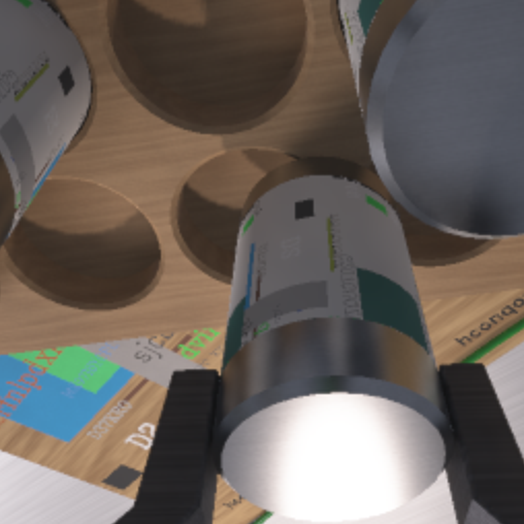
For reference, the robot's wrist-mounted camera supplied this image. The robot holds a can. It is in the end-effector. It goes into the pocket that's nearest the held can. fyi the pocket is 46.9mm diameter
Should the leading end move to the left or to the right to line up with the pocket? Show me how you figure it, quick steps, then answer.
Leading end at (319, 223), pocket at (256, 224)
Gap along the axis ≈ 1.3 mm
Pushed straight in, it lands at (319, 221)
Its miss has a component of 62.4 px to the right
Scale that way ≈ 3.43 px/mm
Offset = 62.4 / 3.43 = 18.2 mm
=> left
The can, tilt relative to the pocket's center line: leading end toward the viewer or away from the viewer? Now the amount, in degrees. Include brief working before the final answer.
Leading end at (319, 223)
50 mm back along its center line: (326, 349)
If it were straight, that would be at (326, 349)
The difference has a component of 0.1 px away from the viewer
At about 3.11 px/mm, that's 0.1 / 3.11 = 0.0 mm
Its tail end leans asin(0.0 / 50) = 0° that way
=> 0°
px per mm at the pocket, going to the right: 3.4
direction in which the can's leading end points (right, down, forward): [-0.02, -0.64, 0.77]
